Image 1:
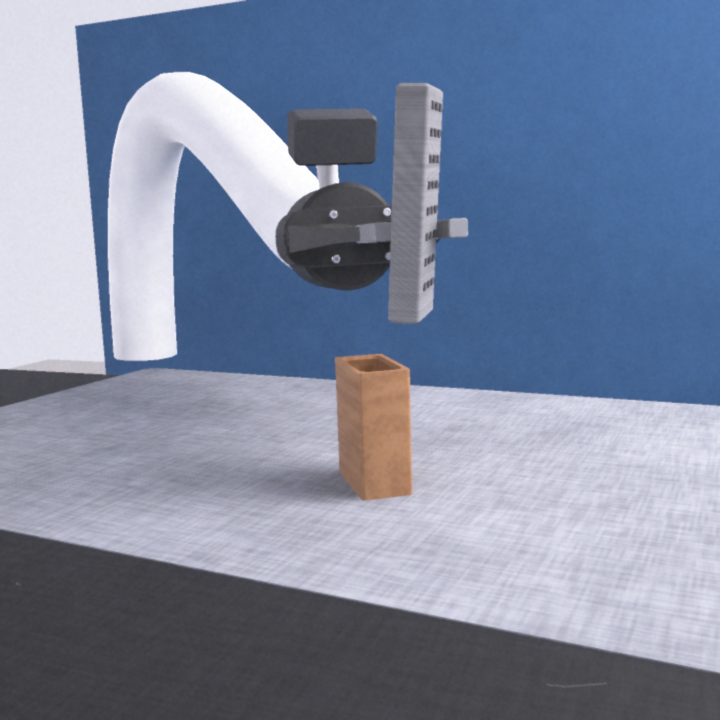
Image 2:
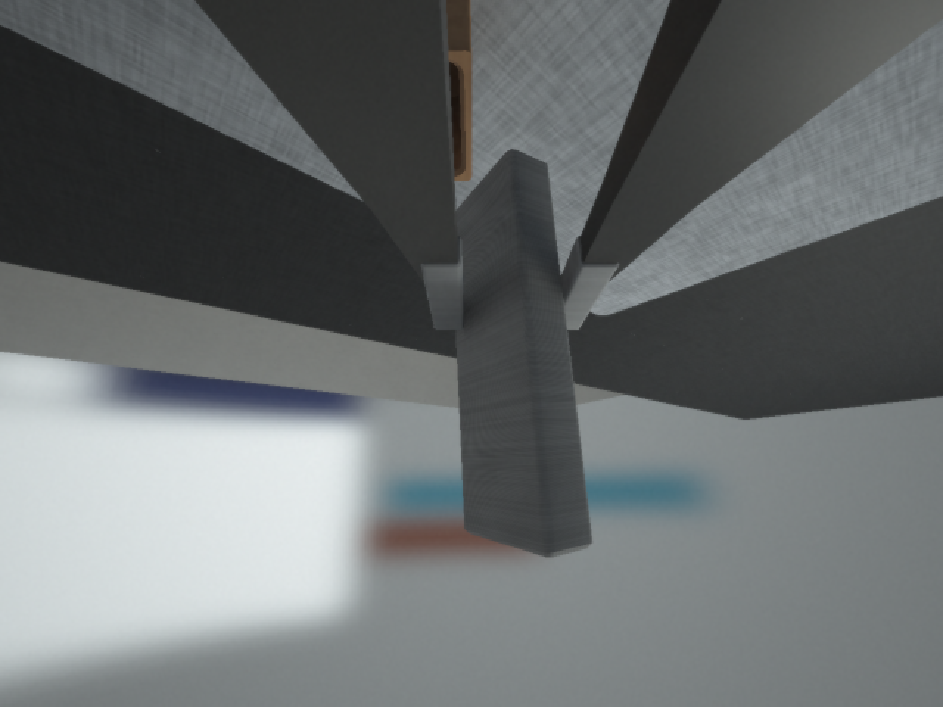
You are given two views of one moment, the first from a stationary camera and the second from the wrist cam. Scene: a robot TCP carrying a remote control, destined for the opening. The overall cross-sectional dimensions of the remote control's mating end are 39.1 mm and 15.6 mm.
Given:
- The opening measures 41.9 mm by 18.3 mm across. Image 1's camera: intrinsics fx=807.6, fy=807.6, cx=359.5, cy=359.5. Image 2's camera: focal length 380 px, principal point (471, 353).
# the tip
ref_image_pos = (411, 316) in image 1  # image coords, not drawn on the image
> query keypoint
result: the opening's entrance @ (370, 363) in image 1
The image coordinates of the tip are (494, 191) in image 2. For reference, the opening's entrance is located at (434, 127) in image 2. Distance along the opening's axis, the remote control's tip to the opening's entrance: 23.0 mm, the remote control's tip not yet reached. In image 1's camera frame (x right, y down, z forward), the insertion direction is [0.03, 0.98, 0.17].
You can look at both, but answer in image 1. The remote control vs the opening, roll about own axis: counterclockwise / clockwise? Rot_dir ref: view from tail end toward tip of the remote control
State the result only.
clockwise
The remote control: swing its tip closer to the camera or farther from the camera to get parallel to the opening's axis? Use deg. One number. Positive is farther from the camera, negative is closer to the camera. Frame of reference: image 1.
-4
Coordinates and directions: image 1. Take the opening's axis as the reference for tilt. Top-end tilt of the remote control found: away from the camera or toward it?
The top end is tilted 4° toward the camera.
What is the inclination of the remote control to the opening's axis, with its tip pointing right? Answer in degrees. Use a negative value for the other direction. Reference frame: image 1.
-3
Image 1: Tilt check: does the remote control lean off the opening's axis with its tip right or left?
left
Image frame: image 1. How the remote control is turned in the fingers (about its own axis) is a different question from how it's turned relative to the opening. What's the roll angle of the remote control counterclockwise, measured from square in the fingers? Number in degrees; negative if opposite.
-30
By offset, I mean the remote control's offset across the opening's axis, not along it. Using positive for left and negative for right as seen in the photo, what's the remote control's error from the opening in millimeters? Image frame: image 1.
-21 mm
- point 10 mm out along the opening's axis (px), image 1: (369, 343)
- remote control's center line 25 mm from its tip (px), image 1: (413, 266)
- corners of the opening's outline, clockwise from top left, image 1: (343, 357), (376, 355), (400, 368), (364, 371)
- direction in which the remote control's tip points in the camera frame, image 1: [-0.03, 0.97, 0.24]
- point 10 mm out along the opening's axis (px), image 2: (434, 149)
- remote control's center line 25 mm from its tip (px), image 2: (499, 257)
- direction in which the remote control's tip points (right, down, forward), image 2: [-0.05, -0.97, 0.24]
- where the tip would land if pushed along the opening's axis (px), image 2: (492, 139)
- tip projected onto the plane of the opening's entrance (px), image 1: (412, 361)
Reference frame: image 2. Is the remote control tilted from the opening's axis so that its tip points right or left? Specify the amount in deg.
2° left
